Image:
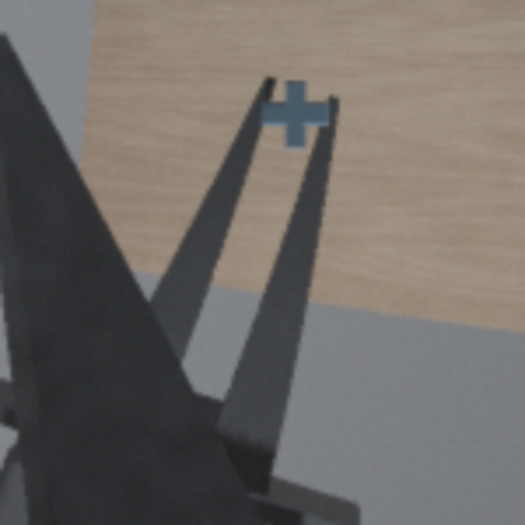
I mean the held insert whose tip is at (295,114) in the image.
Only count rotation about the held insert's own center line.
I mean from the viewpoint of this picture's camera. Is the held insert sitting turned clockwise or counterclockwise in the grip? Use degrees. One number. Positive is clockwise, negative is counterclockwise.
-17

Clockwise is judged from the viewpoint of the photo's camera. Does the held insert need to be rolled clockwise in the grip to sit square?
Yes
